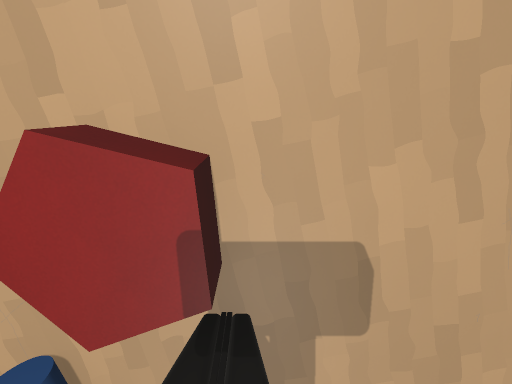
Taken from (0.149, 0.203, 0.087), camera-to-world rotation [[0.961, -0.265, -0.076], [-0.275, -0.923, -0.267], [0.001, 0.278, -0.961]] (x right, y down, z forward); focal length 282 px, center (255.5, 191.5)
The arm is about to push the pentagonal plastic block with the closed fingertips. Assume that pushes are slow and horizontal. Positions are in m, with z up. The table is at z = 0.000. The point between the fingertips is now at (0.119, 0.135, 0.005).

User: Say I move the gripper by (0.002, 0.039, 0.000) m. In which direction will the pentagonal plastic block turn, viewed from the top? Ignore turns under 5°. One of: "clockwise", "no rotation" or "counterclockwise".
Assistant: counterclockwise
